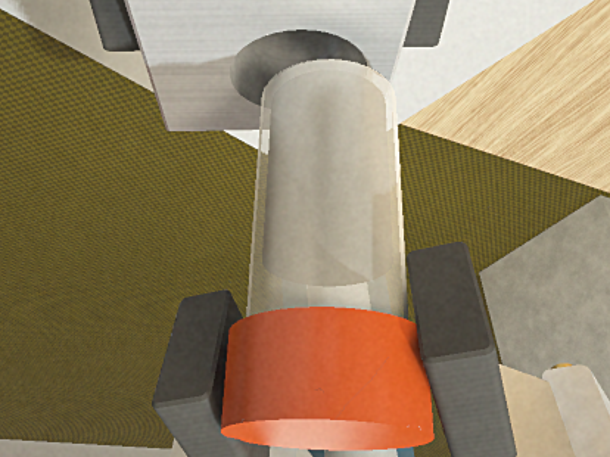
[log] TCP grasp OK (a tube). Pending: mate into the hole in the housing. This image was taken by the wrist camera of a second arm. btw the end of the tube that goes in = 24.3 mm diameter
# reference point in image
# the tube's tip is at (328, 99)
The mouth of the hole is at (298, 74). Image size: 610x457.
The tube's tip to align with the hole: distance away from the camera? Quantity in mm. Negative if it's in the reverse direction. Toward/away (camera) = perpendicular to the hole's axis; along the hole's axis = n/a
-0.6
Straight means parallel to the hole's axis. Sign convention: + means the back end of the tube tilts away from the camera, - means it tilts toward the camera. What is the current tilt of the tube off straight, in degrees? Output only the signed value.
-5
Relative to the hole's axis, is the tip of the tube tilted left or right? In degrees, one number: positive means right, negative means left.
3
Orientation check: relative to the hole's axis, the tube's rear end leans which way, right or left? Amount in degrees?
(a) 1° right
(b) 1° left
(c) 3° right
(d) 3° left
d
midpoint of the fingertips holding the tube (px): (312, 319)
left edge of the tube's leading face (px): (268, 100)
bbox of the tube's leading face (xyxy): [268, 59, 388, 133]
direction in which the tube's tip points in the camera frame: [0.04, -0.88, 0.47]
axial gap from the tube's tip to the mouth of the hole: 5.4 mm
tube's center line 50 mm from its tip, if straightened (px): (345, 382)
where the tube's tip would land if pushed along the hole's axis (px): (326, 75)
